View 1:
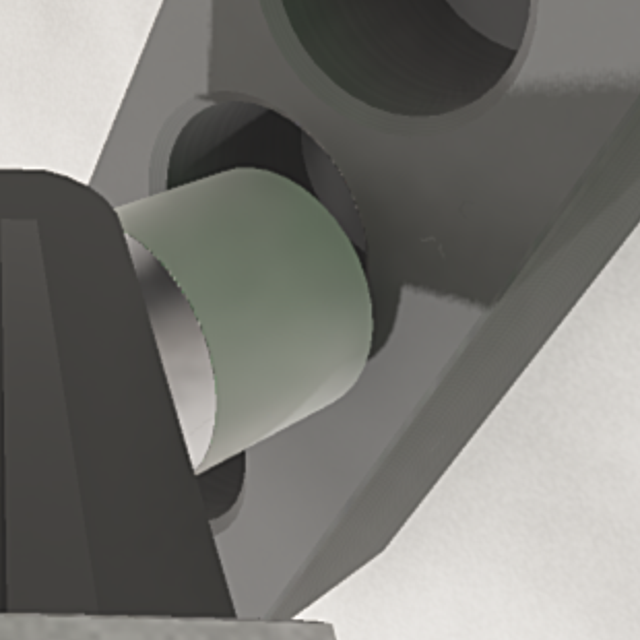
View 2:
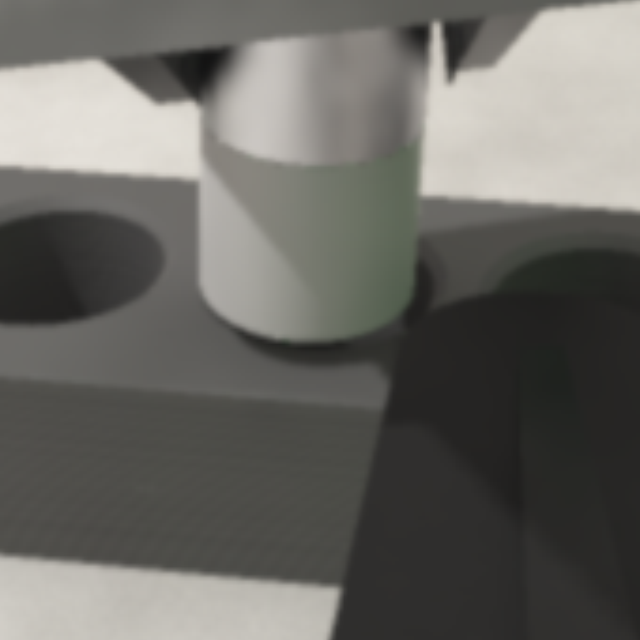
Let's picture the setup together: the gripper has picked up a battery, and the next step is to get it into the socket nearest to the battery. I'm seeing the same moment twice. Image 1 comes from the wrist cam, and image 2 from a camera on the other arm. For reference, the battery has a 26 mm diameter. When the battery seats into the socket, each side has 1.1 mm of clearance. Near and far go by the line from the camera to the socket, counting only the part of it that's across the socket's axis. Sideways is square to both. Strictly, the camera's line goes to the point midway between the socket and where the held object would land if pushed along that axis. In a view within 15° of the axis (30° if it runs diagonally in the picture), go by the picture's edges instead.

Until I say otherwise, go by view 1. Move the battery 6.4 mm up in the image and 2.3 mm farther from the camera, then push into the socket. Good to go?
Not yet. Swing the battery's back end 3° down in the image and 3° farther from the camera, pivoting on its tip. Then make that move, and slide it straight in.
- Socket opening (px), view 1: (249, 228)
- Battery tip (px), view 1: (269, 287)
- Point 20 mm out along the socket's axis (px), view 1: (119, 288)
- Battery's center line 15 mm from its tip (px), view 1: (173, 328)
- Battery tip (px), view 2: (307, 282)
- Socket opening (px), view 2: (323, 277)
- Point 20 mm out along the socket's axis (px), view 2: (317, 138)
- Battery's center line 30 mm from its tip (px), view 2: (315, 59)
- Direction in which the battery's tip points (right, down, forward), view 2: [-0.08, 0.83, 0.55]
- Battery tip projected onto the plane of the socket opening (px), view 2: (308, 307)
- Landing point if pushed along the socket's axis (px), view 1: (291, 275)
